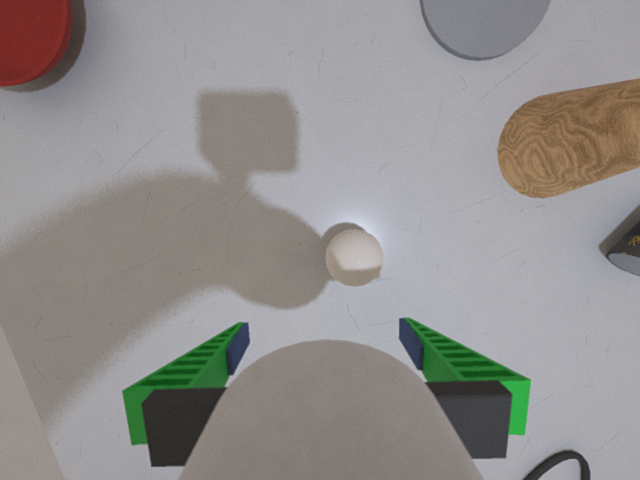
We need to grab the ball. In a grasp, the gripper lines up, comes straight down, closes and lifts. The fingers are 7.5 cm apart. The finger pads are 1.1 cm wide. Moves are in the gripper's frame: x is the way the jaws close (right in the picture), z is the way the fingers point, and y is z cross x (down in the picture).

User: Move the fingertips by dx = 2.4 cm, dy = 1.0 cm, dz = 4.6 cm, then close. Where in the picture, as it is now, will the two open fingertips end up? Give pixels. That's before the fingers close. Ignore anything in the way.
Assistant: [304, 309] and [410, 306]

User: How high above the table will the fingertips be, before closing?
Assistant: 2.5 cm

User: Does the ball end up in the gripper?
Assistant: No.
